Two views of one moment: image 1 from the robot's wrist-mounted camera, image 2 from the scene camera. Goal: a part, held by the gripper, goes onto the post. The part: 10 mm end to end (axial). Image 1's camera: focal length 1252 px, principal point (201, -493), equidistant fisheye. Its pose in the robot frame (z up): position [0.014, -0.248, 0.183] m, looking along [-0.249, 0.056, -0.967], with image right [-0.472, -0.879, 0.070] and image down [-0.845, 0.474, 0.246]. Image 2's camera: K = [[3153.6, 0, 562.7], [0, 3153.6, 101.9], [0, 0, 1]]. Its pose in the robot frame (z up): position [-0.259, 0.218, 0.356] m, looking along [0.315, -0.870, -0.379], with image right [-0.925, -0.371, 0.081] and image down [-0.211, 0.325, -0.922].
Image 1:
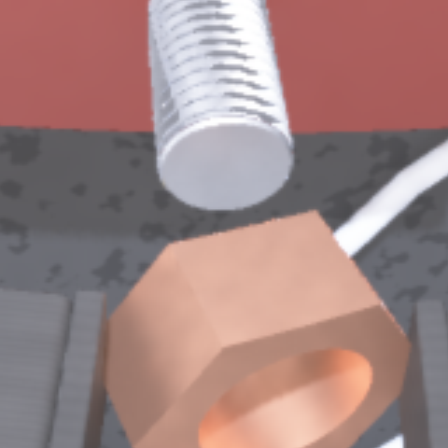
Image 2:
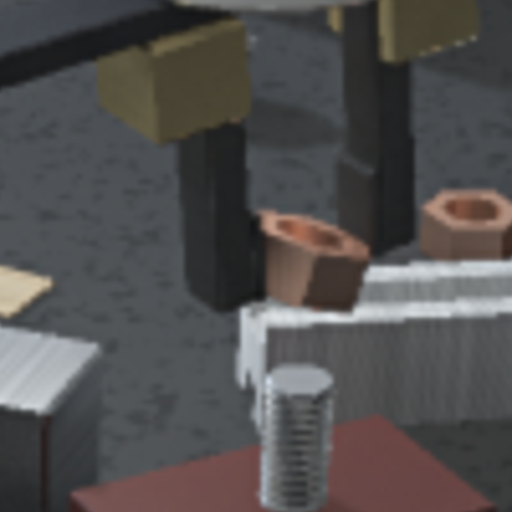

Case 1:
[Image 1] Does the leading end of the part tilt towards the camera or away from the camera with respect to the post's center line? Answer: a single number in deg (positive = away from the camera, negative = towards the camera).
-2
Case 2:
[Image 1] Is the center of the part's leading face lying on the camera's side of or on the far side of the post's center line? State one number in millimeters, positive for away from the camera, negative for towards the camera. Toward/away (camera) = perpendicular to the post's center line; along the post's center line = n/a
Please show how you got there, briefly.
Image 1: leading end at (230, 310), post at (226, 167)
Image 2: leading end at (296, 291), post at (299, 379)
Let g be the gap along the axis, d the offset away from image 1's camera, and s the offset to the right in image 1
s ≈ -1.1 mm
In image 1 it looks 11.1 mm out along the axis: 0.7 g + 0.71 d + 0.01 s = 11.1
In image 2 it looks 14.7 mm out along the axis: 0.89 g - 0.34 d + 0.31 s = 14.7
Solving: g = 16.6 mm, d = -0.7 mm
Final answer: -0.7
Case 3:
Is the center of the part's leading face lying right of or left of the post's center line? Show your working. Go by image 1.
Leading end at (230, 310), post at (226, 167)
Gap along the axis ≈ 16.7 mm
Pushed straight on, it lands at (212, 162)
Its miss has a component of 13.5 px left
Scale that way ≈ 11.89 px/mm
Offset = 13.5 / 11.89 = 1.1 mm
Final answer: left
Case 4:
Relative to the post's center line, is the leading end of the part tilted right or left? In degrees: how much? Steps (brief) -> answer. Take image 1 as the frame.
Leading end at (230, 310)
10 mm back along its center line: (285, 406)
If it were straight, that would be at (242, 414)
The difference has a component of 43.4 px right
At about 14.7 px/mm, that's 43.4 / 14.7 = 3.0 mm
Its back end leans asin(3.0 / 10) = 17° that way, so its leading end points left
Final answer: left, 17°
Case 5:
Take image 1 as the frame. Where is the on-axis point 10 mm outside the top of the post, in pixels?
(237, 252)
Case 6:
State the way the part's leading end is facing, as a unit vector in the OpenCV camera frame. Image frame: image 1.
[-0.36, -0.23, 0.90]
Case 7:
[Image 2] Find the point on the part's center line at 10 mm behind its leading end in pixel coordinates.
(313, 236)
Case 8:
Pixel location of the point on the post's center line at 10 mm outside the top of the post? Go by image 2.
(302, 327)
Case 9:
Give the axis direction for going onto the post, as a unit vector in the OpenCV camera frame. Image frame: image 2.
[-0.08, 0.92, 0.38]
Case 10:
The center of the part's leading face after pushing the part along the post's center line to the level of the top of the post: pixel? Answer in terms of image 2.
(291, 379)
